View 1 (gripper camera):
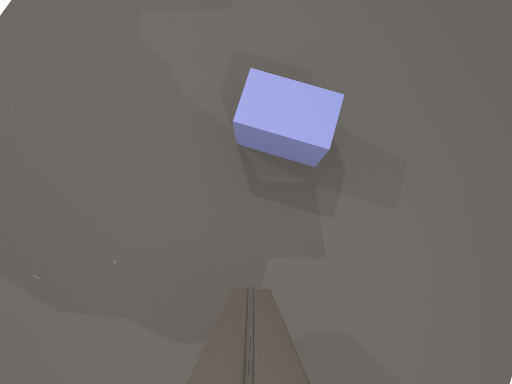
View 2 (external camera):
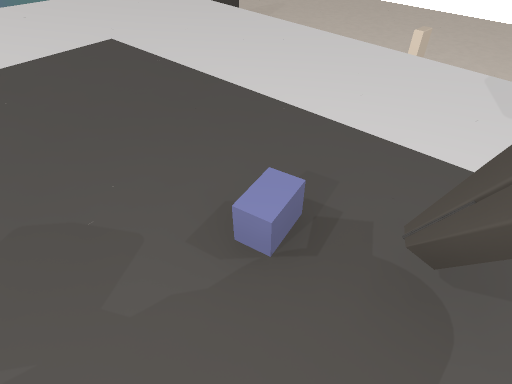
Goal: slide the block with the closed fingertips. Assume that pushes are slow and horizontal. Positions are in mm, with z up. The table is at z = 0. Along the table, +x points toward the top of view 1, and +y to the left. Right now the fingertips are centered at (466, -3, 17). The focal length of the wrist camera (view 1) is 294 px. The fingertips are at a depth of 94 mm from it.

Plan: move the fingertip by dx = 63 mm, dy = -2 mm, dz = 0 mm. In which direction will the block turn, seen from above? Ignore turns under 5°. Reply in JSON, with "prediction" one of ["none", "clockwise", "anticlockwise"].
{"prediction": "clockwise"}

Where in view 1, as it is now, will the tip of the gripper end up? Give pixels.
(257, 122)

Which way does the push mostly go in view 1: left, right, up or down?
up

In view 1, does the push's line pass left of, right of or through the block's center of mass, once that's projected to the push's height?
Left of it
